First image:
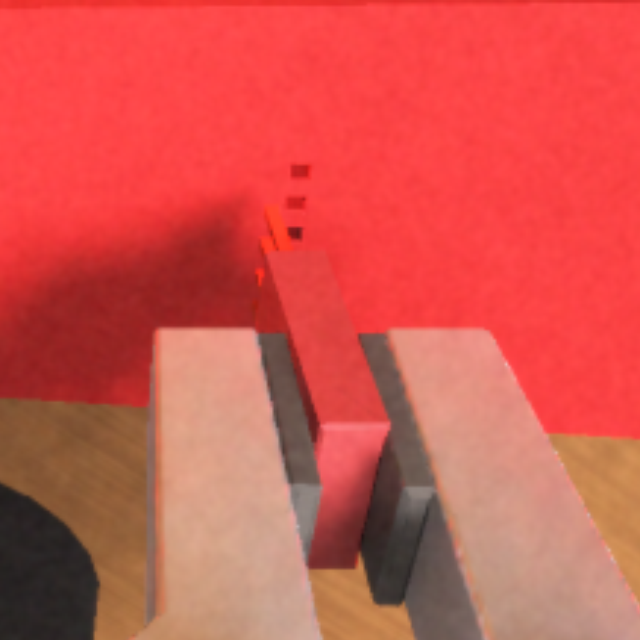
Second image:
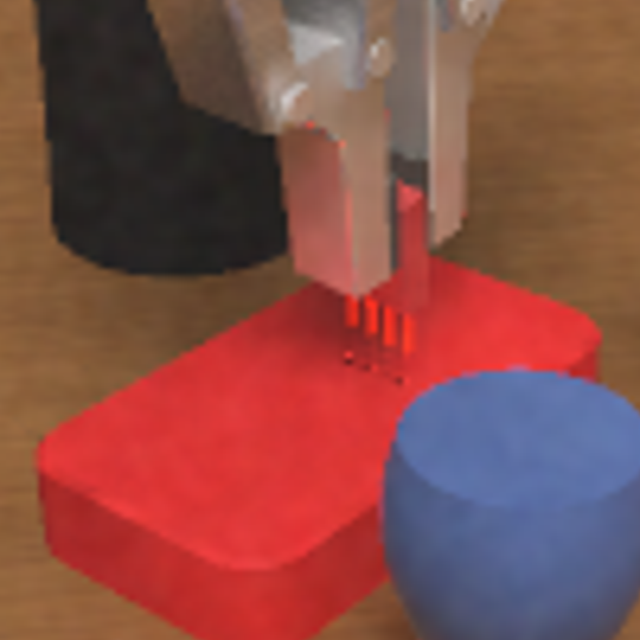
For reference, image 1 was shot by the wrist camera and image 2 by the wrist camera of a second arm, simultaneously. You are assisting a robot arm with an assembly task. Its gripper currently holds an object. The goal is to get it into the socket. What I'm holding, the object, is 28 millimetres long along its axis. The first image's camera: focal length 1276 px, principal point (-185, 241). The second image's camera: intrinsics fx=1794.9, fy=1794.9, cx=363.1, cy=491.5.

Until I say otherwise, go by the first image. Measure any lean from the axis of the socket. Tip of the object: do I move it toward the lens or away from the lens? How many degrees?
Toward the lens, 2.1°
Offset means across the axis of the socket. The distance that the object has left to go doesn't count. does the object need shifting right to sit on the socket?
yes
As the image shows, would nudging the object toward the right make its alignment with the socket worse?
No
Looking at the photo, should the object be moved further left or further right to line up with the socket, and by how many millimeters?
Further right, 2.7 mm
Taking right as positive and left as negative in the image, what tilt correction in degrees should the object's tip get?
7.9°
